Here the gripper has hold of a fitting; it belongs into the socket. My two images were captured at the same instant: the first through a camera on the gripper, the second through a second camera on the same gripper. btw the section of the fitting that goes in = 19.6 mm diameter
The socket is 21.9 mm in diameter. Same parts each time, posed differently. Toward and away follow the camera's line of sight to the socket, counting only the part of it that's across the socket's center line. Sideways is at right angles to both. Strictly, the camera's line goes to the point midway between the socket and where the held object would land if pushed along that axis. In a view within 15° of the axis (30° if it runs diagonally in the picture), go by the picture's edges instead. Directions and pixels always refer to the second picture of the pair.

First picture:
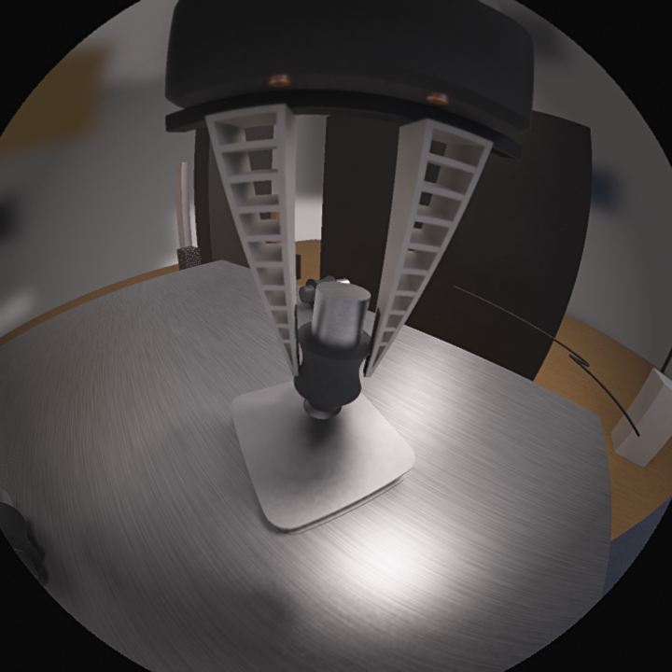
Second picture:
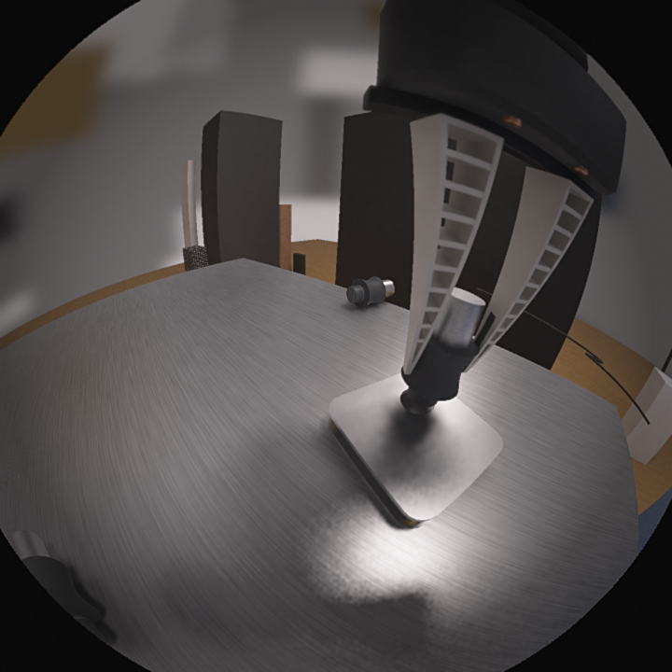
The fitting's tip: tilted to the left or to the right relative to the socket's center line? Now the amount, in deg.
Left, 4°
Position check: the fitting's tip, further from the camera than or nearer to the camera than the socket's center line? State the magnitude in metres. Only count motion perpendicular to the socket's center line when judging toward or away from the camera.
Nearer, 0.0008 m
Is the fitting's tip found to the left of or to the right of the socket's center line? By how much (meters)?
Right, 0.0016 m
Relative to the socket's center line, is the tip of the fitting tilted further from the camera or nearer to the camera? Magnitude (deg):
Nearer, 3°

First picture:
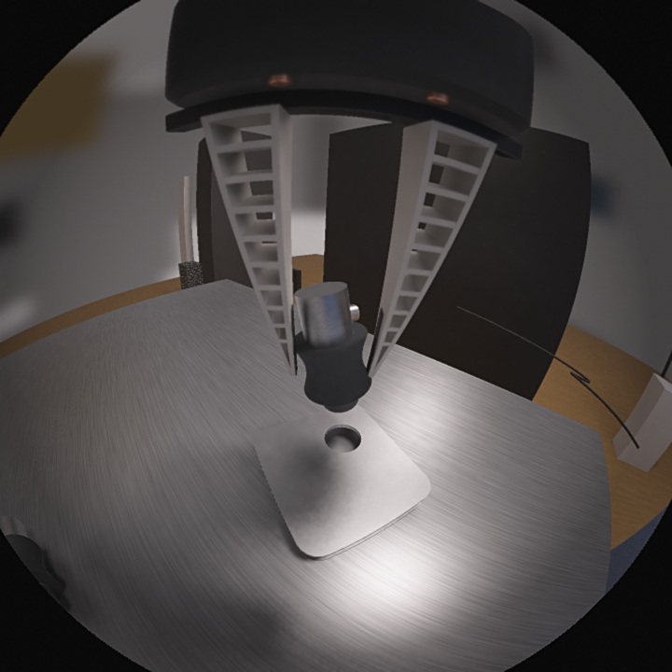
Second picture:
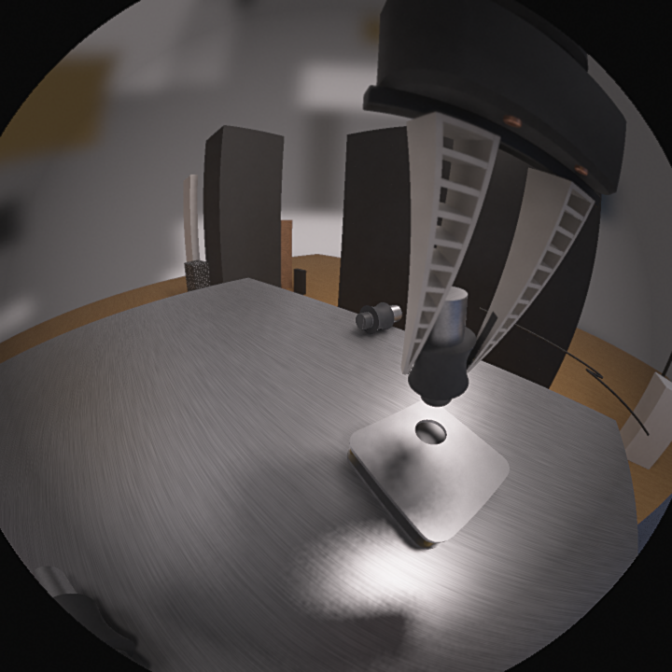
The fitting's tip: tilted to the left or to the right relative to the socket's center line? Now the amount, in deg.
Right, 10°
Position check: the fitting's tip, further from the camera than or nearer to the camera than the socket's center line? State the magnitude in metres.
Further, 0.0027 m
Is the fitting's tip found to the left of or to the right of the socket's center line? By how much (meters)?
Left, 0.0058 m

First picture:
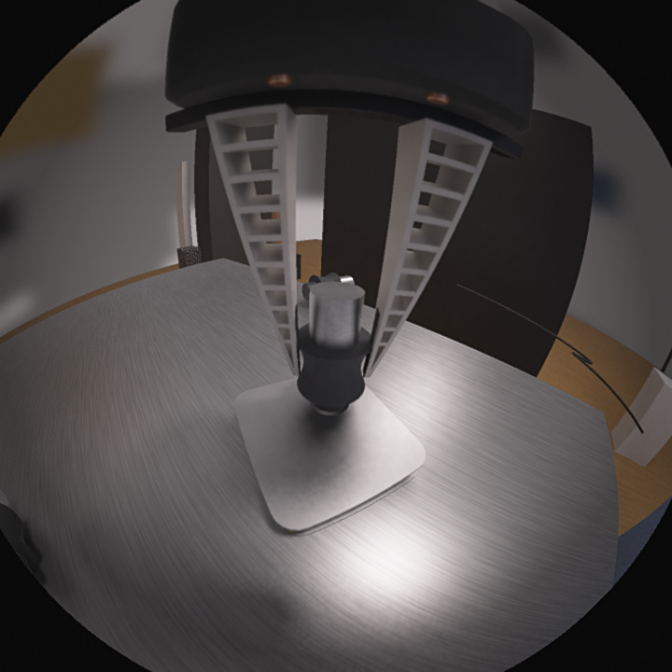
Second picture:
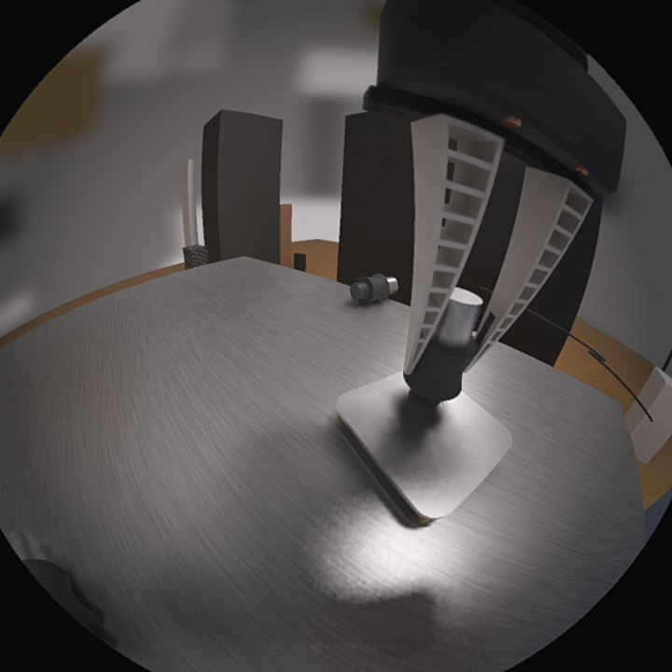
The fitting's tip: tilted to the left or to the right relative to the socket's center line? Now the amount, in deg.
0°
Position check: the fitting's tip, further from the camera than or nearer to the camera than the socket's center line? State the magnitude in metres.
0.0000 m
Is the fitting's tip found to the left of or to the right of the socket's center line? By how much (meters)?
0.0000 m
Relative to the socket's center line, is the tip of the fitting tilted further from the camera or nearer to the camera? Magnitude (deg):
0°
